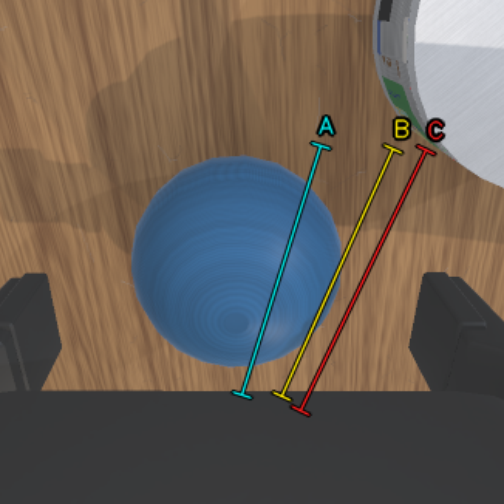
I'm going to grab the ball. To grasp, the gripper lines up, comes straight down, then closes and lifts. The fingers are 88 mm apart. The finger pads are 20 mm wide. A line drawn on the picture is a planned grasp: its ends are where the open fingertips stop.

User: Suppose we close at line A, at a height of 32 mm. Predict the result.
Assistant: It's held firmly, and lifts cleanly.
